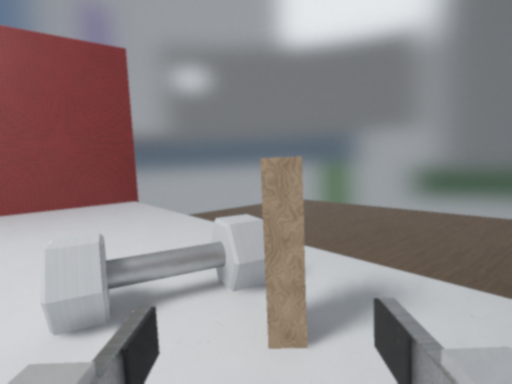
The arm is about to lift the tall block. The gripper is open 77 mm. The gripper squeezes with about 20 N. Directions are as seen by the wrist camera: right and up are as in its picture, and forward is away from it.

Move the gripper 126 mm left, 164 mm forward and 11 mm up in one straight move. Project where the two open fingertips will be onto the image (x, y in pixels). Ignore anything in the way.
[78, 234] and [162, 231]

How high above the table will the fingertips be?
61 mm

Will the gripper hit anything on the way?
Yes
